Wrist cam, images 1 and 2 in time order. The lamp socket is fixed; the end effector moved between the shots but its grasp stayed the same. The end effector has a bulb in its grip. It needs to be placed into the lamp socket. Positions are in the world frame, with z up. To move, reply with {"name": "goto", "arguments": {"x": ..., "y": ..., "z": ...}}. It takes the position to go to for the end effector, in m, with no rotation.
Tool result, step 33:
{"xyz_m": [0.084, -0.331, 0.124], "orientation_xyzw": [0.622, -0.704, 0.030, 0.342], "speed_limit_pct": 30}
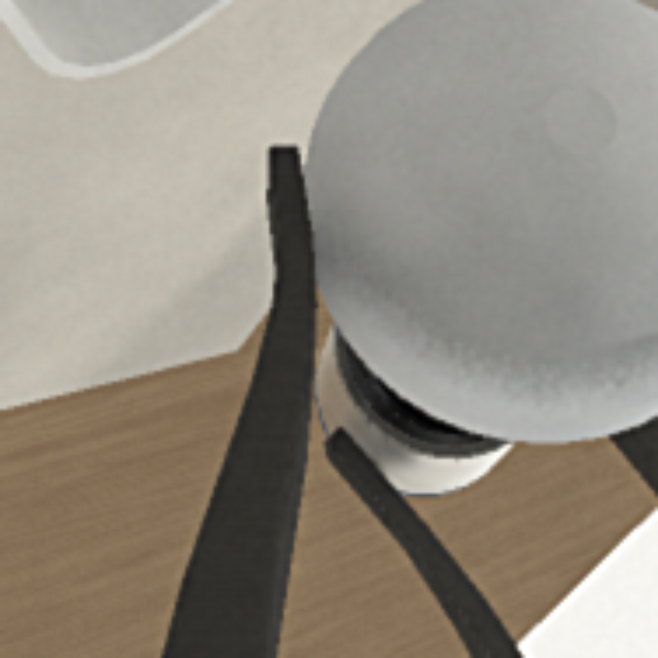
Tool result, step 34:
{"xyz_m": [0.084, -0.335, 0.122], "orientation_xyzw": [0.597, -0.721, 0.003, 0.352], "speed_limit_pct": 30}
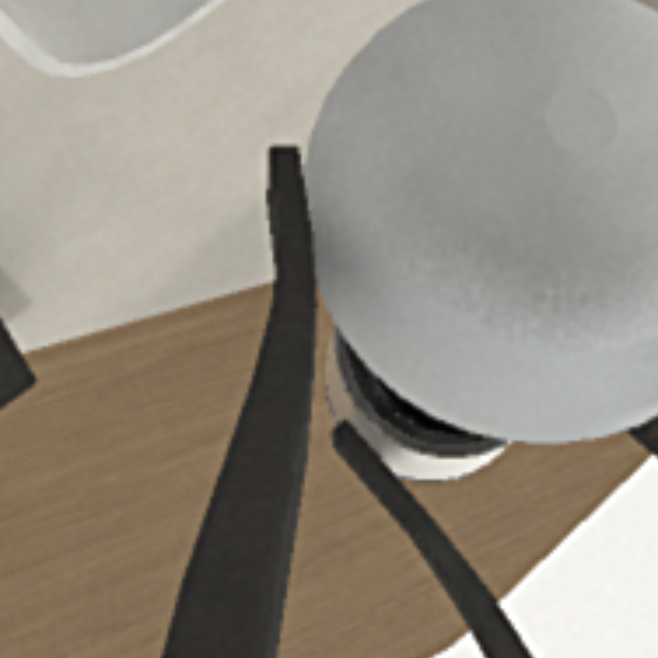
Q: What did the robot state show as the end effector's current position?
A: [0.084, -0.335, 0.122]

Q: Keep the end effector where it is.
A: {"name": "goto", "arguments": {"x": 0.084, "y": -0.335, "z": 0.122}}
